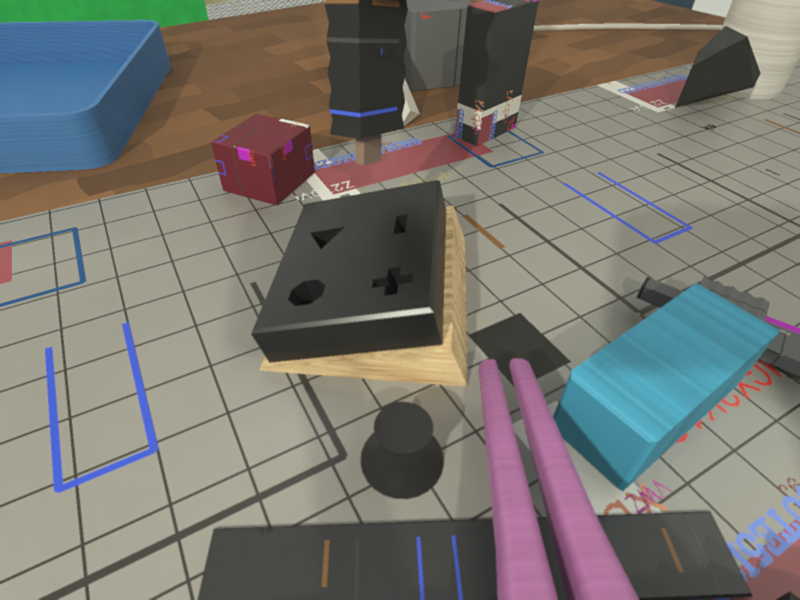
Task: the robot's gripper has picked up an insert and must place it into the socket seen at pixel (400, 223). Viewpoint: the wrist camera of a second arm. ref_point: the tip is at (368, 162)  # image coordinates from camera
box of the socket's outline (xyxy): [393, 213, 407, 234]
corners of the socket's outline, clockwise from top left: (396, 215), (407, 213), (405, 232), (393, 234)
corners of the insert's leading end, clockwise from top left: (356, 163), (373, 159), (380, 160), (364, 165)
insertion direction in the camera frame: [0.24, 0.72, 0.65]
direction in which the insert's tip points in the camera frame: [-0.03, 0.88, 0.47]
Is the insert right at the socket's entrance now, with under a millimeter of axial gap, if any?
no
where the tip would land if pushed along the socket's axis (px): (379, 195)
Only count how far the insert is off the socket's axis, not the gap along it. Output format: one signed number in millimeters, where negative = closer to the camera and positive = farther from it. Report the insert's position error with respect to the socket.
23
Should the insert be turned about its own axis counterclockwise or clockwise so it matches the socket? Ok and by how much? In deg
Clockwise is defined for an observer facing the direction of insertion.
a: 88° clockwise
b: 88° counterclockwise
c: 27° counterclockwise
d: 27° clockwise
c
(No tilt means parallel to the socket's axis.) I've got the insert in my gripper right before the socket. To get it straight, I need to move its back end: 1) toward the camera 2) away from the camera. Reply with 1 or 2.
1
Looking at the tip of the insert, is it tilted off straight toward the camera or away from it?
Toward
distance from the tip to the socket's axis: 24 mm
